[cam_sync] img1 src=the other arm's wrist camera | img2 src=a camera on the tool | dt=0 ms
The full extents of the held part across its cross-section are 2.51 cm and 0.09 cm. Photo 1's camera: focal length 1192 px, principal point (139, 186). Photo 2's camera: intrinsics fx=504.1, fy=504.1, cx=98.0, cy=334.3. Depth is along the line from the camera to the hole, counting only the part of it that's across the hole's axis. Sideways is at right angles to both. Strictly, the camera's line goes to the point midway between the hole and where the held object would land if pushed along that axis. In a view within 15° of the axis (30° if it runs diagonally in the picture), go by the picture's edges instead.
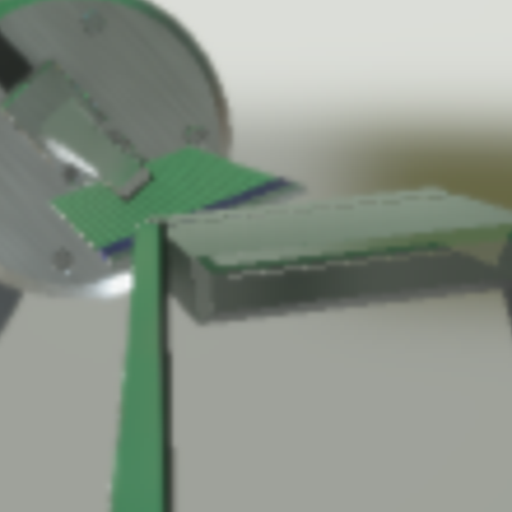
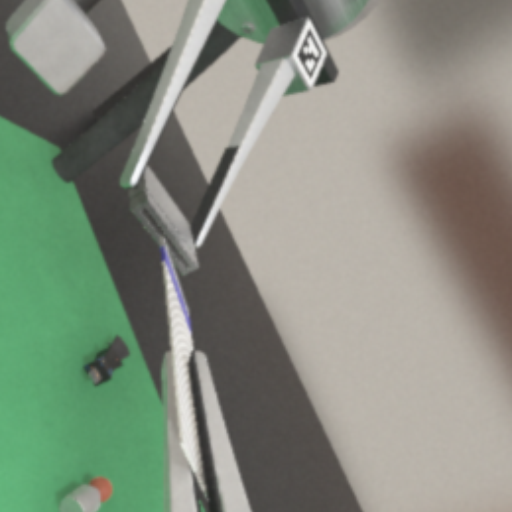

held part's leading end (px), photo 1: (212, 227)
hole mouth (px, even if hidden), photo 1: (294, 229)
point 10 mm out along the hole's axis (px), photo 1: (268, 215)
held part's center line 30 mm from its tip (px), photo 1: (156, 195)
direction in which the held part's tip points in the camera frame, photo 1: [0.20, 0.12, -0.97]
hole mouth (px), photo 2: (166, 240)
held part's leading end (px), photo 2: (174, 275)
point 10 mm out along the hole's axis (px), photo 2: (169, 262)
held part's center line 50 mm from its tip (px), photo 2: (194, 441)
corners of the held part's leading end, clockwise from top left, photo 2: (159, 237), (163, 236), (187, 308), (184, 309)
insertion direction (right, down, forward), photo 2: [0.00, -0.73, 0.68]
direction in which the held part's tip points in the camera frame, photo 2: [0.03, -0.71, 0.70]
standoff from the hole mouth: 20.9 mm
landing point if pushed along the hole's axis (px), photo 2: (166, 227)
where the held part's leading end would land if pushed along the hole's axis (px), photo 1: (256, 258)

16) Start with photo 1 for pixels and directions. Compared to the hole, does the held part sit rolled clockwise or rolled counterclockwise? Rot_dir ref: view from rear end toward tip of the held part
clockwise

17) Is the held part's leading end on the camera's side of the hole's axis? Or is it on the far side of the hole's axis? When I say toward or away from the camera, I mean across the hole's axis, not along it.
camera's side

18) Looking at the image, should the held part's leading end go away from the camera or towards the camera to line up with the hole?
away

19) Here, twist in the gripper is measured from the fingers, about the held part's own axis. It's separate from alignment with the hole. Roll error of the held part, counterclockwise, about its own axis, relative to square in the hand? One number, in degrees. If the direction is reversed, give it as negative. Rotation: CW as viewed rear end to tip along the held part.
23

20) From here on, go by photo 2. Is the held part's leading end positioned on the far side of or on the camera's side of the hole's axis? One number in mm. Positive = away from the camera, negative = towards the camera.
-4.8
